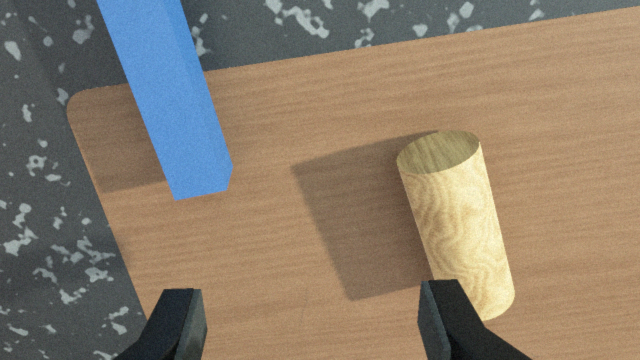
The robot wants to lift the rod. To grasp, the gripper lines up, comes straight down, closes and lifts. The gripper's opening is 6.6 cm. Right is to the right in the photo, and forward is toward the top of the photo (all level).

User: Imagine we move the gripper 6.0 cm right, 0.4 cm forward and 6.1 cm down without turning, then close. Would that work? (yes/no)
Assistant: yes

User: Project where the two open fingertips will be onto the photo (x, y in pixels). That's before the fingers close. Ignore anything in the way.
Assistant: (374, 198) and (532, 193)
